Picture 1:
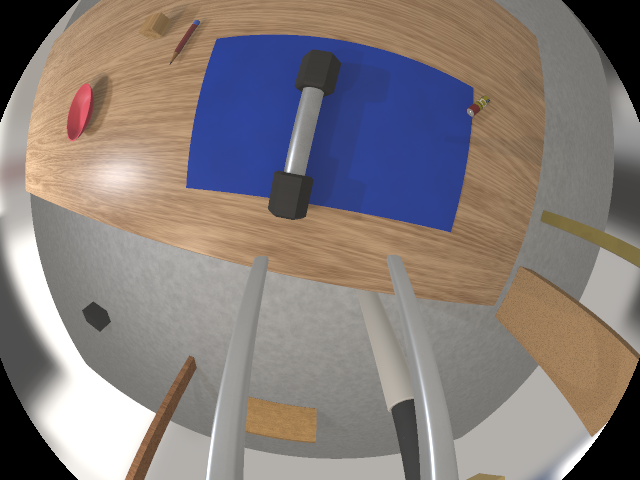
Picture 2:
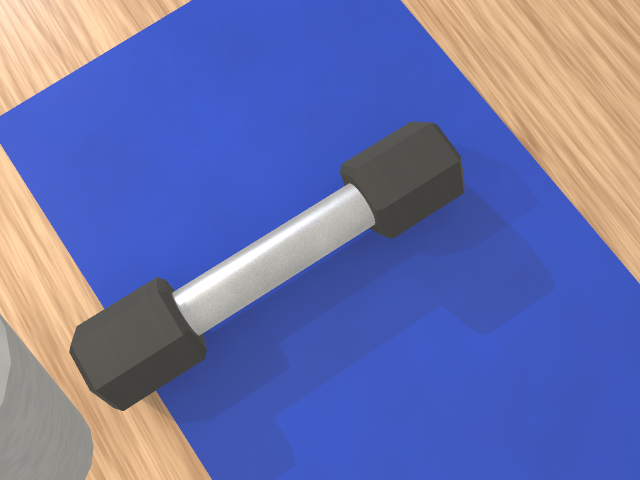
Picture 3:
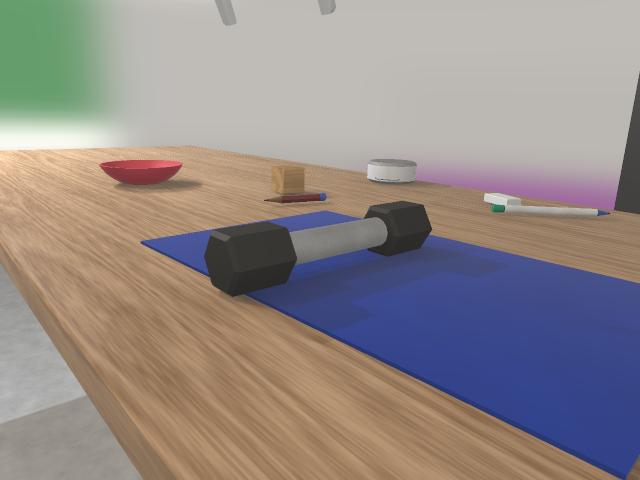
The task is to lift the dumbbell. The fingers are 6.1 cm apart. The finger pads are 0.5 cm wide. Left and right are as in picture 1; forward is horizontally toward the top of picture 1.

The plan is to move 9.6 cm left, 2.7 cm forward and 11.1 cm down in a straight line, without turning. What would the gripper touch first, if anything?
Nothing
